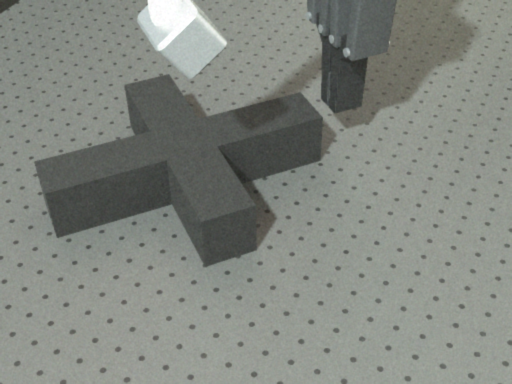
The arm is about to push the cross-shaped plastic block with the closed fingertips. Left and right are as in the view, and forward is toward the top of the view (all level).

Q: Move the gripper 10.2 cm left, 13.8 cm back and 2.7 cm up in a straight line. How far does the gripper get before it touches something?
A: About 1.2 cm
